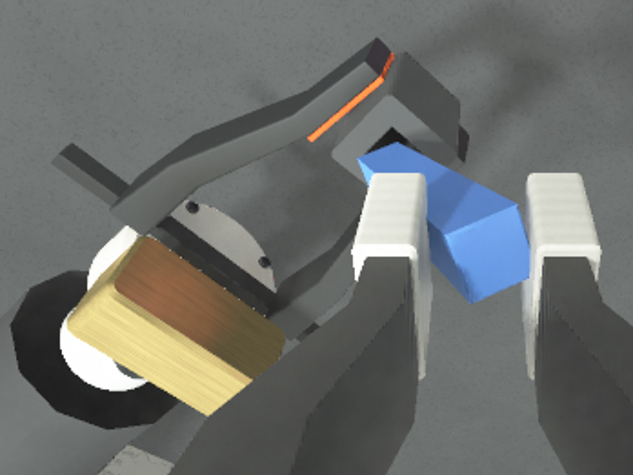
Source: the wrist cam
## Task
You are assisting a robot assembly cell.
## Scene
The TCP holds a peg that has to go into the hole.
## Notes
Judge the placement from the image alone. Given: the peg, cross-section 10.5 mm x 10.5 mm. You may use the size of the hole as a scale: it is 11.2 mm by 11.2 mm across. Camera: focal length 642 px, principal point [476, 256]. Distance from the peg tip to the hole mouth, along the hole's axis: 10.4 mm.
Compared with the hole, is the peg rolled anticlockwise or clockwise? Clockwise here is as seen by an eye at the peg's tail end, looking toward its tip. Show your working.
Across its tip, its midline runs from [366, 177] to [402, 162]
Matched to the hole, that would run from [372, 185] to [397, 154]
So it's rolled about 29° clockwise
Final answer: clockwise
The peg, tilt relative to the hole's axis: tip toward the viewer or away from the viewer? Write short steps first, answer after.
Tip at [384, 169]
50 mm back along its center line: [436, 210]
If it were straight, that would be at [351, 301]
The difference has a component of 90.3 px toward the viewer
At about 4.45 px/mm, that's 90.3 / 4.45 = 20.3 mm
Its tail end leans asin(20.3 / 50) = 24° that way, so its tip points away from the viewer
Final answer: away
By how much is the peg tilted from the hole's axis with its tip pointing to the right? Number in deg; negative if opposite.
-12
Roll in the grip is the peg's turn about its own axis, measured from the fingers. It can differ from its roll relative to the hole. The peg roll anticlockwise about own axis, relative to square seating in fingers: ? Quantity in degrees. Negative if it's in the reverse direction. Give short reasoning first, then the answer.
Across its tip, its midline runs from [366, 177] to [402, 162]
Square in the fingers, that would run from [365, 170] to [404, 168]
So it's rolled about 19° anticlockwise
Final answer: 19
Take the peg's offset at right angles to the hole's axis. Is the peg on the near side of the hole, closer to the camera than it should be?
Yes
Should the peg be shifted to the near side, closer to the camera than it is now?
No
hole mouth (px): [394, 155]
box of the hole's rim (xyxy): [364, 127, 424, 181]
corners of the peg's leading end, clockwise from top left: [359, 158], [396, 144], [409, 180], [373, 195]
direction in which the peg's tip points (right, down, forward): [-0.31, -0.27, 0.91]
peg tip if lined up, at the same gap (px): [389, 174]
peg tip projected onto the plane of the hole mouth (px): [389, 150]
